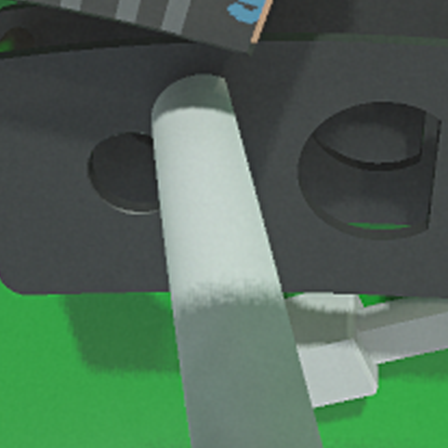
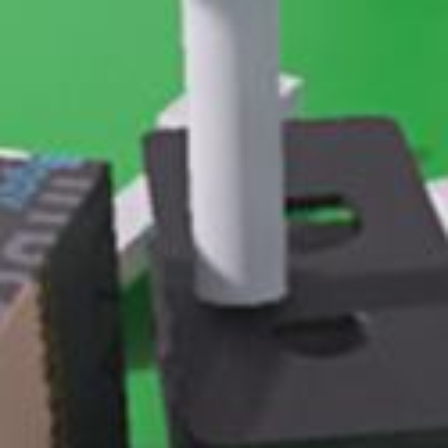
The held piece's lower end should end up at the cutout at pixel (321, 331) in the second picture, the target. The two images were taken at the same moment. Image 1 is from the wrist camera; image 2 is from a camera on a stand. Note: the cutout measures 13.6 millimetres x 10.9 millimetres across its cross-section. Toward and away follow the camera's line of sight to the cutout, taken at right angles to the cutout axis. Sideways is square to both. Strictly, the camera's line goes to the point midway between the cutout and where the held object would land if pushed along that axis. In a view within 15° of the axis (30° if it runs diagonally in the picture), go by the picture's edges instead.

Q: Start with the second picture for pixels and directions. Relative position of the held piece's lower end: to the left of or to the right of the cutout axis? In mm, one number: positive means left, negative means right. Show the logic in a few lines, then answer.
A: Tip at [241, 294], cutout at [321, 331]
Gap along the axis ≈ 1.0 mm
Pushed straight in, it lands at [241, 300]
Its miss has a component of 79.7 px left
Scale that way ≈ 7.32 px/mm
Offset = 79.7 / 7.32 = 10.9 mm
Final answer: 10.9
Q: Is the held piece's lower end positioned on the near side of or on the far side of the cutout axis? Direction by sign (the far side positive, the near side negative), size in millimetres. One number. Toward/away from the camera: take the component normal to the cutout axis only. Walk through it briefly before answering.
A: The second picture: tip at [241, 294], cutout at [321, 331]
The first picture: tip at [199, 115], cutout at [135, 174]
Let g be the gap along the axis, d the offset away from the second picture's camera, and s the offset to the right in the second picture
s ≈ -10.9 mm
In the second picture it looks 5.1 mm out along the axis: 0.87 g + 0.5 d + 0.01 s = 5.1
In the first picture it looks 5.0 mm across the axis (right is positive): 0.95 d + 0.31 s = 5.0
Solving: g = 0.9 mm, d = 8.8 mm
Final answer: 8.8
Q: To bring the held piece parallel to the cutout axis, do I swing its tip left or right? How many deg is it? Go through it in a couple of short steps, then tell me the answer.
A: Tip at [241, 294]
30 mm back along its center line: [233, 73]
If it were straight, that would be at [235, 88]
The difference has a component of 3.1 px left
At about 7.64 px/mm, that's 3.1 / 7.64 = 0.4 mm
Its back end leans asin(0.4 / 30) = 1° that way, so its tip points right
Final answer: Left, 1°
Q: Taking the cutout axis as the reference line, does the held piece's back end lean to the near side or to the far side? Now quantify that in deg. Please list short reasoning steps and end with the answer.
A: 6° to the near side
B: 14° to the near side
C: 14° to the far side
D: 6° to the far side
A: If it were straight, the held piece would be seen about 61° from end-on
It's seen about 75° from end-on
Its back end leans 75 - 61 = 14° to the far side, so its tip points to the near side
Final answer: C
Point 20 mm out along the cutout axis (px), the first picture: [102, 266]
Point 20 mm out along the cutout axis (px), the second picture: [321, 195]
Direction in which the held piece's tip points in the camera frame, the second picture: [0.03, 0.92, 0.38]
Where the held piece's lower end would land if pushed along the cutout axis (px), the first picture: [200, 111]
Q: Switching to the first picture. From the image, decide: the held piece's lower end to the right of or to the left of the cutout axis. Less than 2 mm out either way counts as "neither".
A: Right
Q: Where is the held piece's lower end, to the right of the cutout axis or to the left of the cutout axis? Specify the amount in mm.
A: Right, 5.6 mm
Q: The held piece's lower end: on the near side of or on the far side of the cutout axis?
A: Near side
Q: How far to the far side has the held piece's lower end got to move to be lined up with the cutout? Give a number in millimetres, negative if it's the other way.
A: 12.9
